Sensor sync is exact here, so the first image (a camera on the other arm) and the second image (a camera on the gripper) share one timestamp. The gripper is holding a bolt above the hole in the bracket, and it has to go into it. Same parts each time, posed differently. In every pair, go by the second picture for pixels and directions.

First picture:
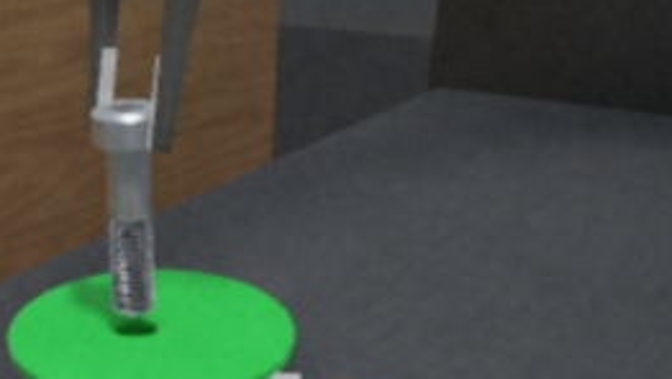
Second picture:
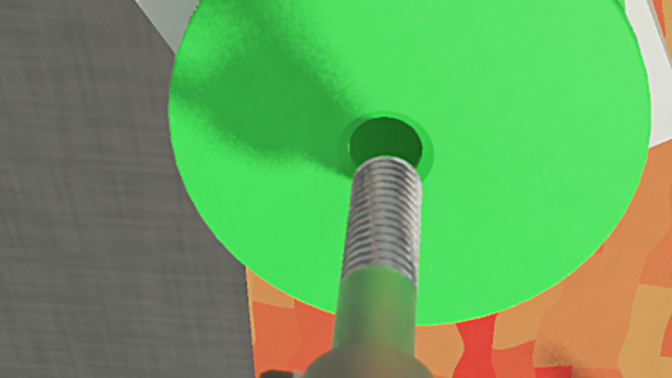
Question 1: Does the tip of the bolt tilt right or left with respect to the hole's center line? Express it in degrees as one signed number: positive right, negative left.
0

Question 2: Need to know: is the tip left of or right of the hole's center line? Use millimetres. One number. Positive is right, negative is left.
+0.7

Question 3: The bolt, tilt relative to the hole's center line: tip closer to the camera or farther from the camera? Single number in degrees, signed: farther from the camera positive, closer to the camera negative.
0

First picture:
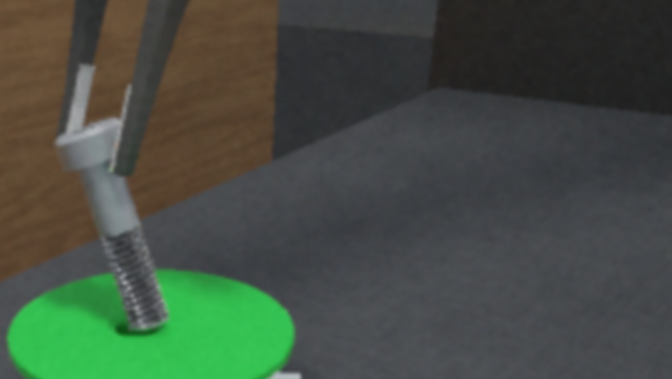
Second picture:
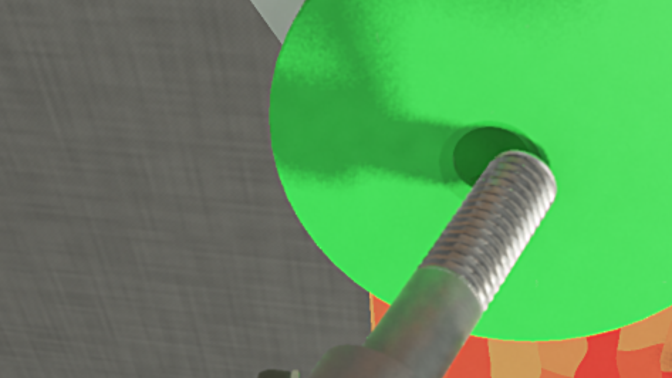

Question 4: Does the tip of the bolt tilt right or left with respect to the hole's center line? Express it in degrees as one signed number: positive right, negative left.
+17

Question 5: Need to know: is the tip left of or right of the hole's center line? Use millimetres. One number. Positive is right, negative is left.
+5.6

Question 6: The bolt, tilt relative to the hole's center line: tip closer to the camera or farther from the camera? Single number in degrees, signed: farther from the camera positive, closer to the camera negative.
-6

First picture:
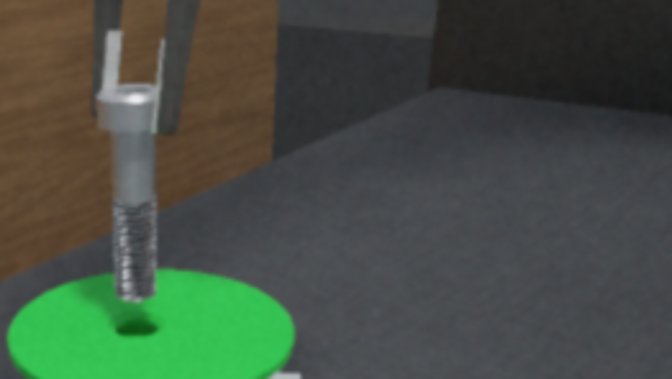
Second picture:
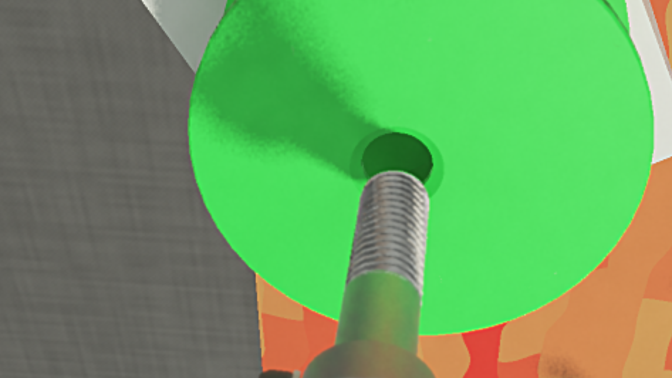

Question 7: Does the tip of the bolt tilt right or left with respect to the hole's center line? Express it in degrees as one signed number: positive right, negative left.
+1

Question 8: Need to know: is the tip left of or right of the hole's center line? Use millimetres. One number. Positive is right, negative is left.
+0.1

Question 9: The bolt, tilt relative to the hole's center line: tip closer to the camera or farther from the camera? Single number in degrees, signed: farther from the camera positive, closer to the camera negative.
+2

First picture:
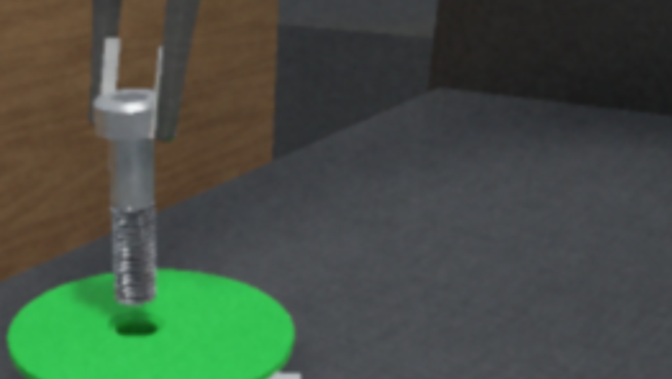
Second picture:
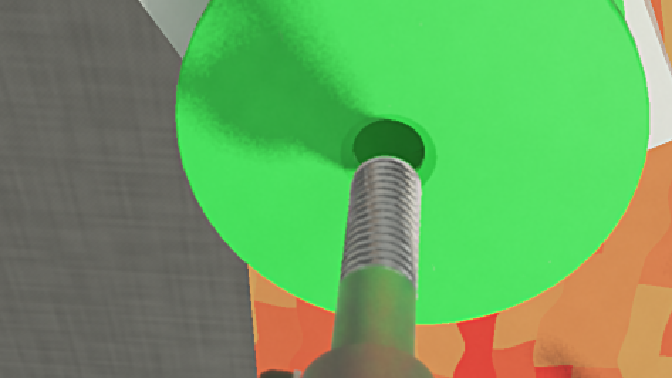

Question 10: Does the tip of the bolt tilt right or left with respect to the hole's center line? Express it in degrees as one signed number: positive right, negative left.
0

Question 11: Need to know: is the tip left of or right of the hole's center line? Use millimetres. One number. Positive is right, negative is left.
0.0

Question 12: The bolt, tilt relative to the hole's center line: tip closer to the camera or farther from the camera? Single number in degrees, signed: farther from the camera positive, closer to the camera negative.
0

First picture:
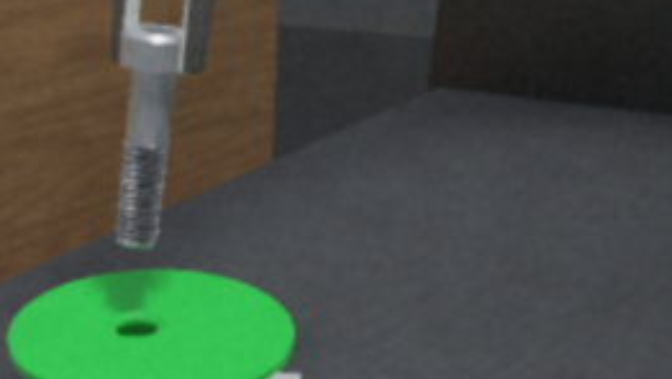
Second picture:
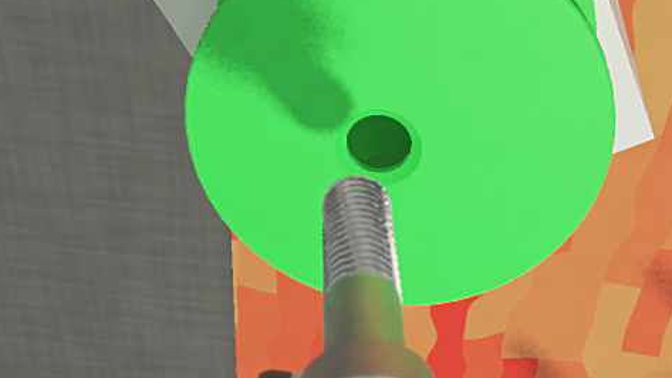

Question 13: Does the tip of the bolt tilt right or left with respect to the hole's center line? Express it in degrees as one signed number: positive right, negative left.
-5

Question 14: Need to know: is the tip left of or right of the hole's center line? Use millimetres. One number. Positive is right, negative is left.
-2.9

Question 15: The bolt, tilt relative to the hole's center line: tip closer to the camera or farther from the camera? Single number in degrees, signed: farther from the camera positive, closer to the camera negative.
+5
